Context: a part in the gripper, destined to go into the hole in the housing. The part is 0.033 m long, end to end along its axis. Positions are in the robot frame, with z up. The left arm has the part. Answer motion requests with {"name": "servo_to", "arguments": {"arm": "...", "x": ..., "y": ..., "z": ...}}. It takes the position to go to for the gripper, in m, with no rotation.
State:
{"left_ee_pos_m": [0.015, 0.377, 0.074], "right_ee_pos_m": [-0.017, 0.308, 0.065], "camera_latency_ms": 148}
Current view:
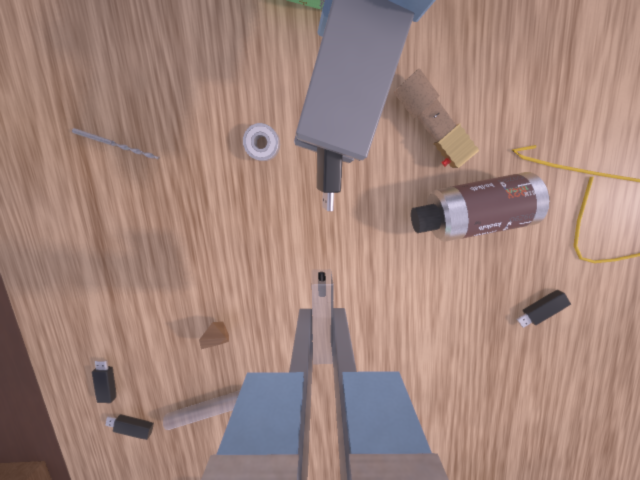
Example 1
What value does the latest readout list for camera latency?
148 ms

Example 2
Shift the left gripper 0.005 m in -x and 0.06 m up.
{"name": "servo_to", "arguments": {"arm": "left", "x": 0.010, "y": 0.377, "z": 0.134}}
